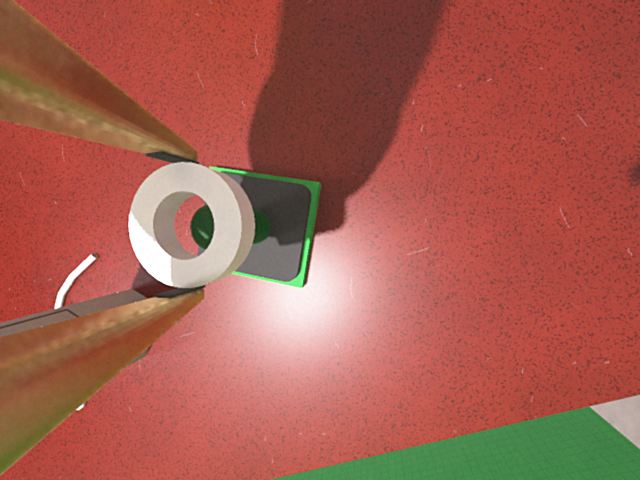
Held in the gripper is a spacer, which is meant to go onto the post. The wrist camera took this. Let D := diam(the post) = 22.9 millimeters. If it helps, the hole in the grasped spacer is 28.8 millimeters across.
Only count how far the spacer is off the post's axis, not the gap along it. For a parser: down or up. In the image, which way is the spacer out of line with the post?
up
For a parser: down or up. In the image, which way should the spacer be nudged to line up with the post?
down
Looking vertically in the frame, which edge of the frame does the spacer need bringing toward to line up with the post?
The bottom edge
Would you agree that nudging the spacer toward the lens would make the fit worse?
Yes
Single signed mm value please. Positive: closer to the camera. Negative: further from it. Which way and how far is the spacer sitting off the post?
1.2
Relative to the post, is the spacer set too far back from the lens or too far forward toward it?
Too far forward toward the lens, 1.2 mm.
